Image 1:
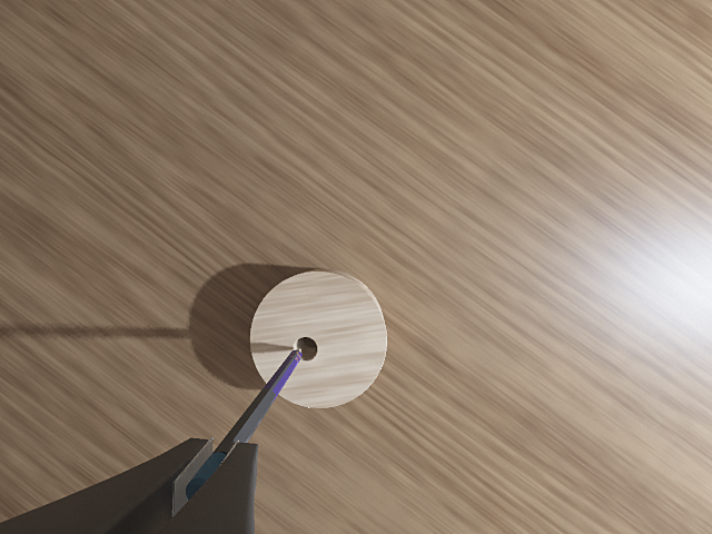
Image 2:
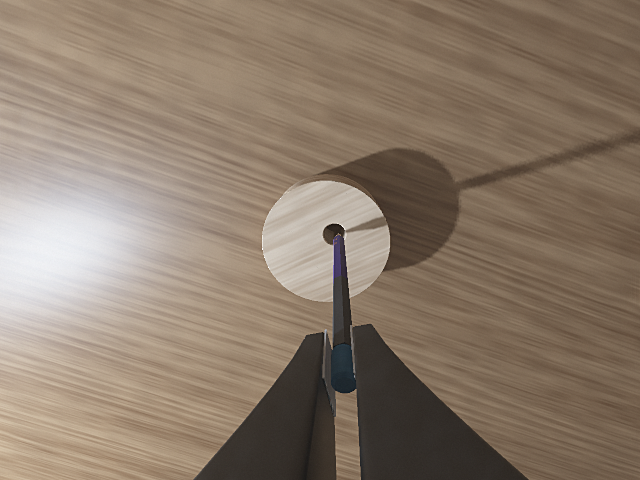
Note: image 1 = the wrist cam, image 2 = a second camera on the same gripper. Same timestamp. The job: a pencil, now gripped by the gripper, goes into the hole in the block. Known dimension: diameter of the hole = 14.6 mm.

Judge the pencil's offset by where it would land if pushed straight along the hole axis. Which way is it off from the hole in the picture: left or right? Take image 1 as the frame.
Left
